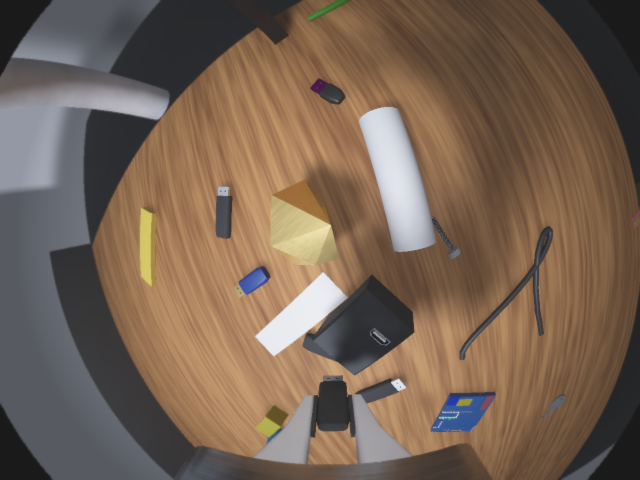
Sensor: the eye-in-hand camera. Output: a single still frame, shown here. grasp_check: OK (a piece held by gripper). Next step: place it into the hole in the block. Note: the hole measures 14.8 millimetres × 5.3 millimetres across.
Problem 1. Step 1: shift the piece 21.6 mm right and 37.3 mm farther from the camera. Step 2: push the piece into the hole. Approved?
No. That move goes the wrong way. Tilt the piece's tail end 15 deg left and 11 deg farther from the camera, pivoting on its leading end. Roll it 42 deg clockwise, as seen from its tail end. Move the piece 21.6 mm right and 37.3 mm closer to the camera. Then slide it straight in.
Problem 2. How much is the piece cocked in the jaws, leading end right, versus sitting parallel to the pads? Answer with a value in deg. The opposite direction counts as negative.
0
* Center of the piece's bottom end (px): (332, 377)
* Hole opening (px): (379, 337)
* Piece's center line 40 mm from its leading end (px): (332, 415)
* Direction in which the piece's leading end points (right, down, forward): [0.05, -0.02, 1.00]
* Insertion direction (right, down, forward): [0.34, -0.14, 0.93]
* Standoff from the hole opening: 13.4 mm
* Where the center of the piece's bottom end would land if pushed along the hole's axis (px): (338, 366)
